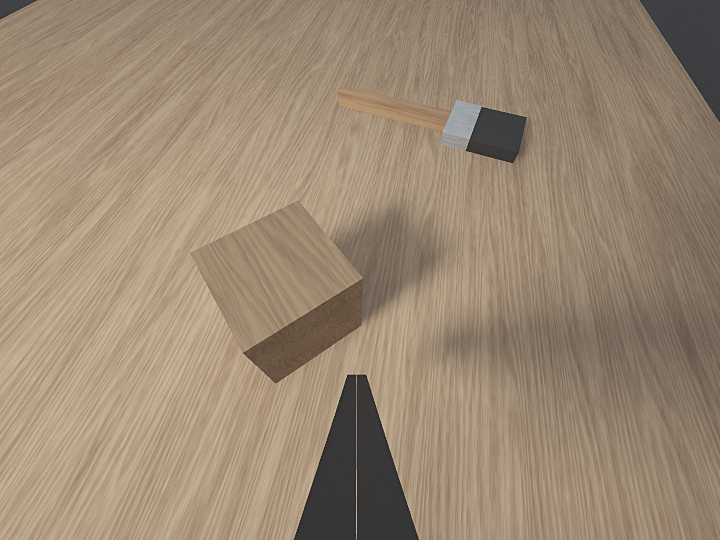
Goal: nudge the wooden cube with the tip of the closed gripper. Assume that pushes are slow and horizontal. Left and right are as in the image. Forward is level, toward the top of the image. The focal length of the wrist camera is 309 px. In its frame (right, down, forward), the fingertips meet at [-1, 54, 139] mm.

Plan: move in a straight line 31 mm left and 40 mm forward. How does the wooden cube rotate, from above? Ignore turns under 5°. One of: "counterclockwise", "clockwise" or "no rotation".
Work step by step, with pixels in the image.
The push goes from [356, 389] to [296, 308].
In the image, it goes mostly up.
The center of mass is at [286, 294]. Projected to the push's height, it's at [281, 281].
The push's line passes through the center of mass.
Pushing up, through the center of mass, slides it with almost no turn.
Answer: no rotation

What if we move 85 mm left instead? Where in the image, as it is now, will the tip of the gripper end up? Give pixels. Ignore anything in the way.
[166, 388]

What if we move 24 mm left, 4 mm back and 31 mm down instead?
[311, 408]
